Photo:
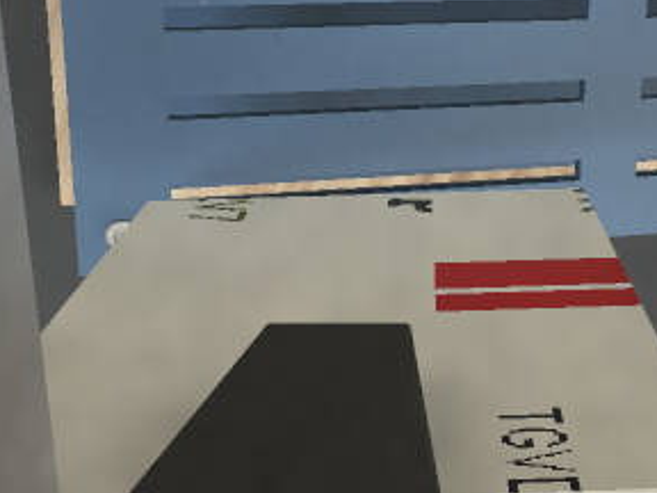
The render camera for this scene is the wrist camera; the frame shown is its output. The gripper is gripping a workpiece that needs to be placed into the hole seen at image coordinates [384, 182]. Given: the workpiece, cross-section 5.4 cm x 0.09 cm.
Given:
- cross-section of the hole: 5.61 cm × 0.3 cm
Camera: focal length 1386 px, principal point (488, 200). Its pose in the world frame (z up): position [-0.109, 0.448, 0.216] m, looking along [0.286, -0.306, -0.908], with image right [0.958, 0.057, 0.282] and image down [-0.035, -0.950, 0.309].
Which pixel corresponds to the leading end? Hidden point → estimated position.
(367, 197)
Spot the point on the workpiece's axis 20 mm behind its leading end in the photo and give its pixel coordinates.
(360, 239)
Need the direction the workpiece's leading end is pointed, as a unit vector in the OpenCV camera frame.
[-0.05, -0.24, 0.97]
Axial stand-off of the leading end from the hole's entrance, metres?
0.013 m
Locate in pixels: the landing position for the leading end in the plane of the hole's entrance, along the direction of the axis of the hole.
(347, 167)
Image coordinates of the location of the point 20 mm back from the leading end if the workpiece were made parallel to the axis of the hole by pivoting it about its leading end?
(403, 252)
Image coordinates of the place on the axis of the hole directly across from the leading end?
(406, 212)
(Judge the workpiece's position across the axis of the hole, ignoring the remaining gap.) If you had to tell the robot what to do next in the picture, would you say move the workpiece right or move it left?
I'd say move it right.
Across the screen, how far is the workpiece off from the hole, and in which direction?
5 mm to the left
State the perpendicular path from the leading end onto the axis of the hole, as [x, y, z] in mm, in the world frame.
[5.1, -2.1, 0.0]
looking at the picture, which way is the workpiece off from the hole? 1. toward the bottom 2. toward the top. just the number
2
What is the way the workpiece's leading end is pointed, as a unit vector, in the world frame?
[0.24, -0.08, -0.97]
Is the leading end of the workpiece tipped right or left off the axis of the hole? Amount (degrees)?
14 degrees right
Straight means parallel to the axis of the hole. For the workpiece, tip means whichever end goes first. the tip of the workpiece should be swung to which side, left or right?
left
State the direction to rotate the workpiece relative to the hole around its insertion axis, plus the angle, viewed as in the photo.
clockwise, 2°
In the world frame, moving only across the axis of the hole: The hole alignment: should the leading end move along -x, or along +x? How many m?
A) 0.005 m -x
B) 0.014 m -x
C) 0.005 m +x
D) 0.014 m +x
C
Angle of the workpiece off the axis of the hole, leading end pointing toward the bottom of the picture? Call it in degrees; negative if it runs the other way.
5
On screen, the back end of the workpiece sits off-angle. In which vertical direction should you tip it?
Down
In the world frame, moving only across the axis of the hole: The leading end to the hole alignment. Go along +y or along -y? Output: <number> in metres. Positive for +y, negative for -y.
-0.002
